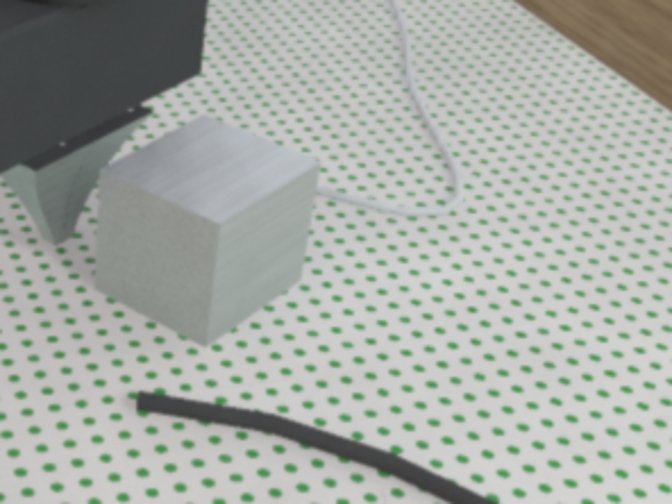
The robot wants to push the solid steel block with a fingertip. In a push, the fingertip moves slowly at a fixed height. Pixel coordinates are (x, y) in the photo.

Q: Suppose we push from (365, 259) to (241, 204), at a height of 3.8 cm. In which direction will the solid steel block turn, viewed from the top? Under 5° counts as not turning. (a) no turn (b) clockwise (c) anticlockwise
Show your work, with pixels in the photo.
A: In the photo, it goes mostly left.
The center of mass is at (204, 227). Projected to the push's height, it's at (208, 190).
The push's line passes through the center of mass.
Pushing left, through the center of mass, slides it with almost no turn.
Answer: a
